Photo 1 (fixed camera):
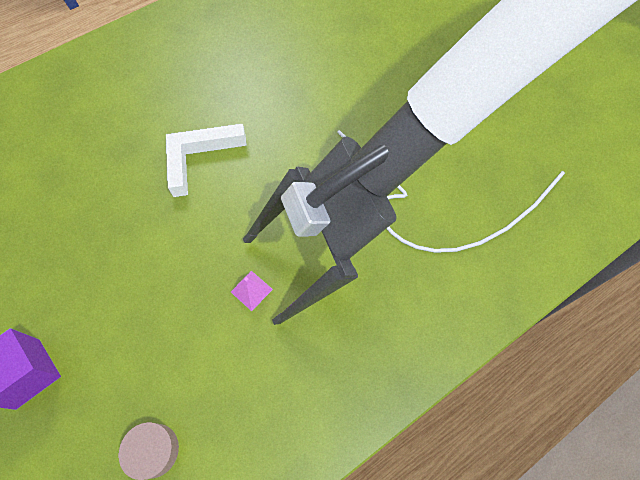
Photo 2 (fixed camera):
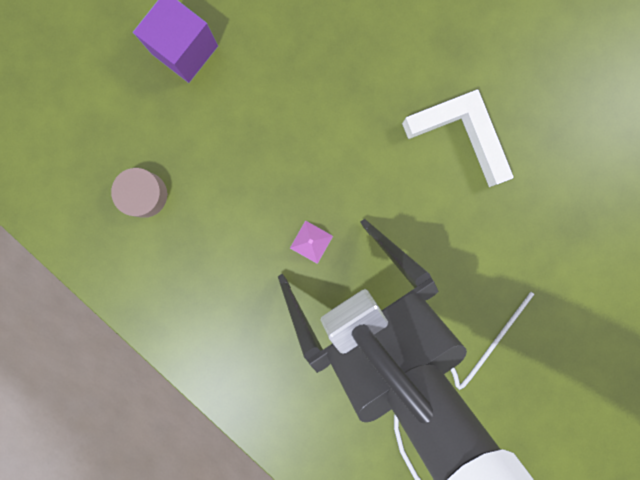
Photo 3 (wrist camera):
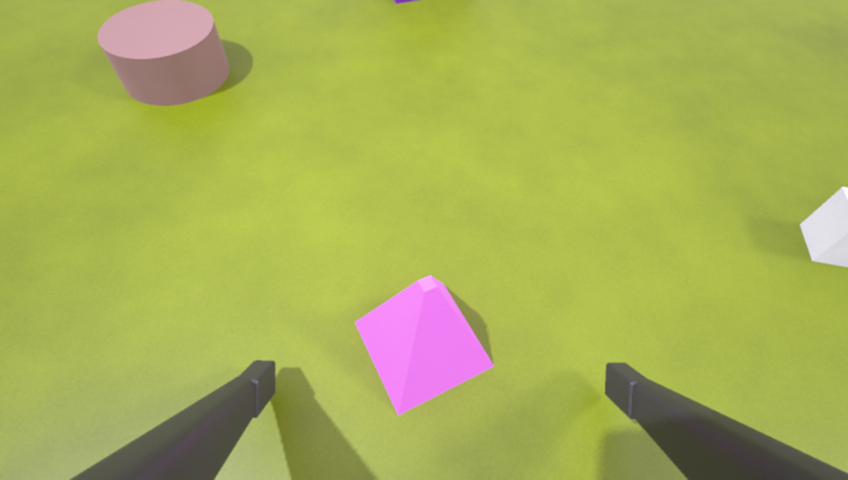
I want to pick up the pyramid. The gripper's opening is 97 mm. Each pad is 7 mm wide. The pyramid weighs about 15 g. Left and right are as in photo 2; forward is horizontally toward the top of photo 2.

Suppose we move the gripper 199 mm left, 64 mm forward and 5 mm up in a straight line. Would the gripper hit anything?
No
